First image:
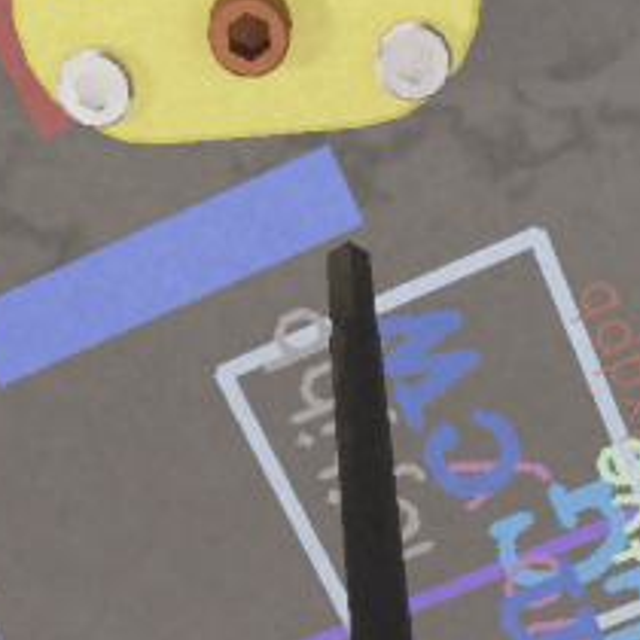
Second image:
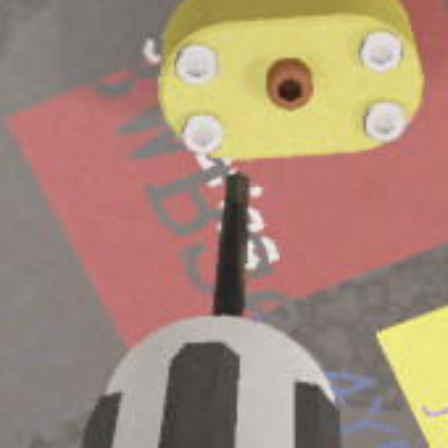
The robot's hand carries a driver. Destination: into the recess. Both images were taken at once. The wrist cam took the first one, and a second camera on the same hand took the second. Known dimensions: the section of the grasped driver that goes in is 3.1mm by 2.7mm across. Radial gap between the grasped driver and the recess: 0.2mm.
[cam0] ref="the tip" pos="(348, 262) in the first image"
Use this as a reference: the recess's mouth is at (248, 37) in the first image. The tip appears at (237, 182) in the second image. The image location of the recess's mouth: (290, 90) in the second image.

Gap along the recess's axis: 35 mm
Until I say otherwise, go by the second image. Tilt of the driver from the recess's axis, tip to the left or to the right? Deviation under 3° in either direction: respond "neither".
neither
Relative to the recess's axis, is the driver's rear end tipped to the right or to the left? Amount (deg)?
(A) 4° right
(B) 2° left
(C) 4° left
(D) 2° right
B
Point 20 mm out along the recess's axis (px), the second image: (295, 158)
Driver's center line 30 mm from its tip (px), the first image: (371, 526)
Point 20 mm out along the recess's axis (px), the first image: (239, 119)
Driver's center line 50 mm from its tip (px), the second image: (222, 390)
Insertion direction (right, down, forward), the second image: [0.03, -0.34, 0.94]
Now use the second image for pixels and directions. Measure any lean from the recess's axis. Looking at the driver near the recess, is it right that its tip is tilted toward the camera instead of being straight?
No
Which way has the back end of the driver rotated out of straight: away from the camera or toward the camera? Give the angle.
Toward the camera, 6°
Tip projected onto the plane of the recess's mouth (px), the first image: (345, 96)
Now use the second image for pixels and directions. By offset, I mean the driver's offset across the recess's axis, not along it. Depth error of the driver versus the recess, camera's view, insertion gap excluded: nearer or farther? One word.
nearer
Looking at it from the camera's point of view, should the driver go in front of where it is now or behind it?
behind
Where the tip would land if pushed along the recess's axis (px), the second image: (236, 60)
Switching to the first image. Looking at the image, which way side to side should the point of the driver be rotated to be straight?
Right
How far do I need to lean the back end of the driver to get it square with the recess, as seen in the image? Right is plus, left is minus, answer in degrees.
-2°
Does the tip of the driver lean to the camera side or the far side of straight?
It leans to the camera side, by 6°.
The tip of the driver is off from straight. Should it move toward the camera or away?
away
